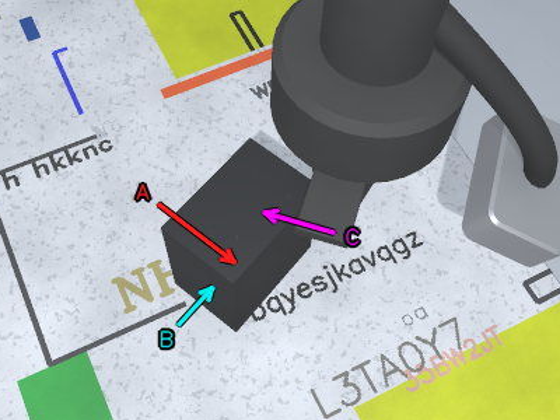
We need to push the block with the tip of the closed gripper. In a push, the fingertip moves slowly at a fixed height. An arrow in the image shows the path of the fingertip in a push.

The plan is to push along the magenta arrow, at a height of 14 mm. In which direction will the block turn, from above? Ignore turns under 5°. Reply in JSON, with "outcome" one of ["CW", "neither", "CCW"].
{"outcome": "CCW"}
